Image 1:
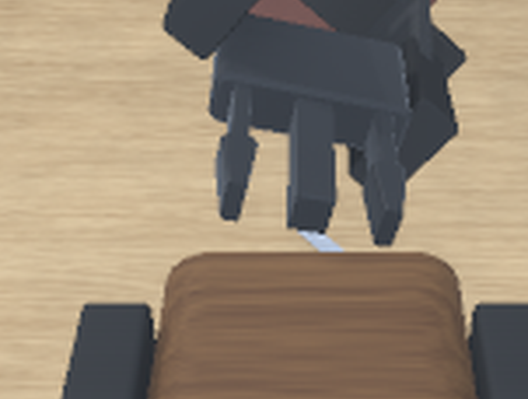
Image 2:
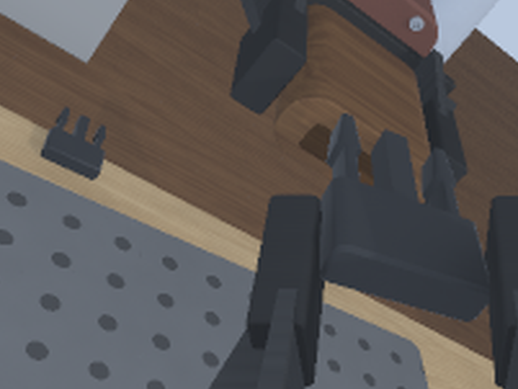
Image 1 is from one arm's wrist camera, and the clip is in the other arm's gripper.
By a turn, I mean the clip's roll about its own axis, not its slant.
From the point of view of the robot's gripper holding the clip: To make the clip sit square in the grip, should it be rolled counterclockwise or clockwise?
Counterclockwise

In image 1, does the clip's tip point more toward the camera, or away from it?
Toward

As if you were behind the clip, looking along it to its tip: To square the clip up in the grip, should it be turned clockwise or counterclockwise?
Counterclockwise

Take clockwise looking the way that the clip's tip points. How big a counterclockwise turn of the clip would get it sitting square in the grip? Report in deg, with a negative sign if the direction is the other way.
28
